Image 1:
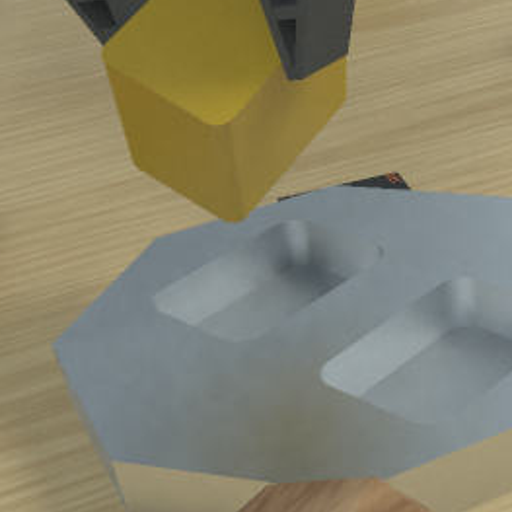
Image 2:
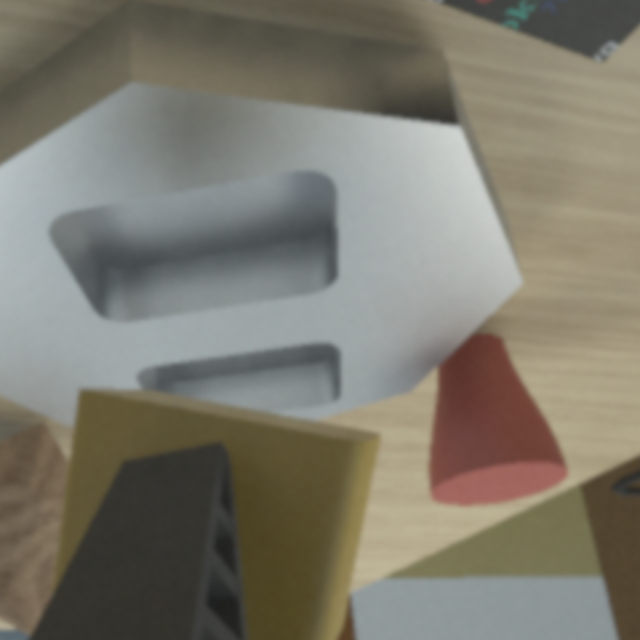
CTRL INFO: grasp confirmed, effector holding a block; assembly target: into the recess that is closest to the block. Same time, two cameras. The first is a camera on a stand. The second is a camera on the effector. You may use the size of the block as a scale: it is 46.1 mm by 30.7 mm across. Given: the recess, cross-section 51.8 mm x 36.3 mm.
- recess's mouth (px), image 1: (269, 275)
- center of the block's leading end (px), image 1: (241, 126)
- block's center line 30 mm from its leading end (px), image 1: (229, 37)
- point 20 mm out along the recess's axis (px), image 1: (254, 202)
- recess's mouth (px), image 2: (202, 257)
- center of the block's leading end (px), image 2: (237, 411)
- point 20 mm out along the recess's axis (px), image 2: (208, 348)
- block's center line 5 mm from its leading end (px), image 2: (232, 440)
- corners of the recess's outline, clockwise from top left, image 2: (36, 217), (336, 163), (339, 290), (103, 326)
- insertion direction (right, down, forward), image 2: [-0.06, -0.94, 0.34]
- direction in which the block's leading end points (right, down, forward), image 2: [0.16, -0.97, -0.16]
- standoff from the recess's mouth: 35.8 mm
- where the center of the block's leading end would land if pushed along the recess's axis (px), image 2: (223, 234)
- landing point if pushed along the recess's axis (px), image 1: (268, 261)
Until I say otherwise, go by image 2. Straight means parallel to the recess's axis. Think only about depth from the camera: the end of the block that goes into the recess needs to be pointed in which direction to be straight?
Away from the camera
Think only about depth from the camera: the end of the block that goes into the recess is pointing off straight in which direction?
Toward the camera
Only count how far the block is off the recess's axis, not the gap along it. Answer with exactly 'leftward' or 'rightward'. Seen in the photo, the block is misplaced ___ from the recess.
rightward
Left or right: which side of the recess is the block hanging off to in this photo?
right
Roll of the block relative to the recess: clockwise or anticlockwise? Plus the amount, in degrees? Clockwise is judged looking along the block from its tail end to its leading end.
anticlockwise, 7 degrees
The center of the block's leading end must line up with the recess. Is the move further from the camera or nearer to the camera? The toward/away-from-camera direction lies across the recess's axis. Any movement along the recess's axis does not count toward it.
further
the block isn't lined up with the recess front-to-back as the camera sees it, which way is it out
forward, toward the camera
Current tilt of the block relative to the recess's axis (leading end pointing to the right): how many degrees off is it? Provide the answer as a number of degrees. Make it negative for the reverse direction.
+14
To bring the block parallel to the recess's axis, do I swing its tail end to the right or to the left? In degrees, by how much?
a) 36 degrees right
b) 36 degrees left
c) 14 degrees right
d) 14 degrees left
c
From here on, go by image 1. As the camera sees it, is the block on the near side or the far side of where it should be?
the far side
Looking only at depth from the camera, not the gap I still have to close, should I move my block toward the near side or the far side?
Toward the near side.
